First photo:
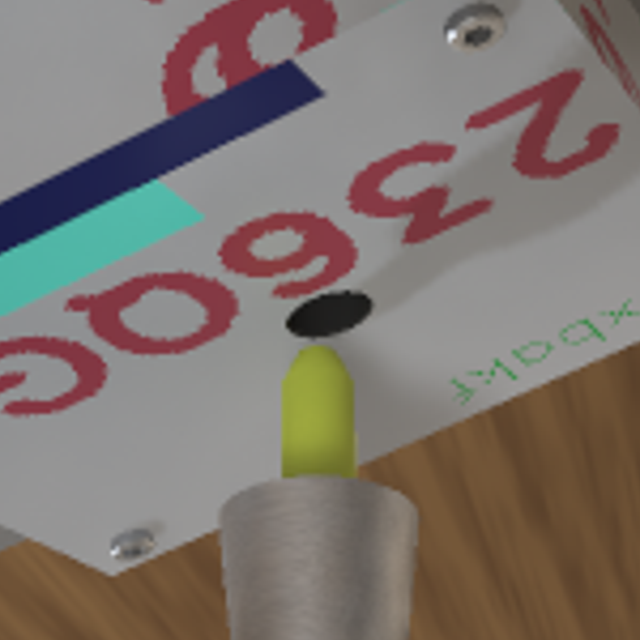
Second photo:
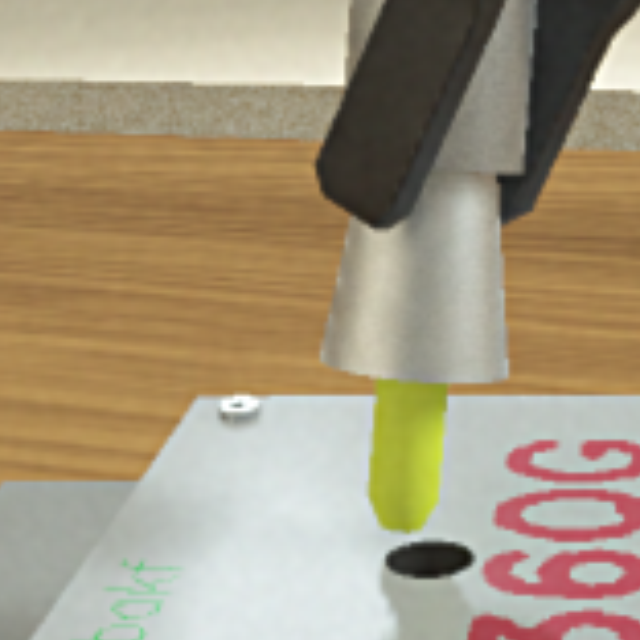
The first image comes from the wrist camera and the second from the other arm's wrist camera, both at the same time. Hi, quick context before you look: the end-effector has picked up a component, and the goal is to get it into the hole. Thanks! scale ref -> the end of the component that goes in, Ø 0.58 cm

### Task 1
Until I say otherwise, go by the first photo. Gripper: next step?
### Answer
Tilt the component's back end 13° right and 2° to the far side, pivoting on its leading end. Move the component 1.7 mm right and 3.4 mm to the near side. Then push it straight in.
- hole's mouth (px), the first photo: (329, 315)
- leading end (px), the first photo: (317, 355)
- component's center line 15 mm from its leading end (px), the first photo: (318, 543)
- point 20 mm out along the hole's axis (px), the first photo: (393, 564)
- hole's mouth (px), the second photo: (429, 559)
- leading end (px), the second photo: (400, 527)
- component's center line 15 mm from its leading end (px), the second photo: (415, 344)
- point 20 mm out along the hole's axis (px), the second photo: (415, 318)
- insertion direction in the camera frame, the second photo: [0.07, 0.98, 0.20]
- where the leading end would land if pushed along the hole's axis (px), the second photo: (401, 543)
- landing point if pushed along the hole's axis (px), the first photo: (313, 339)
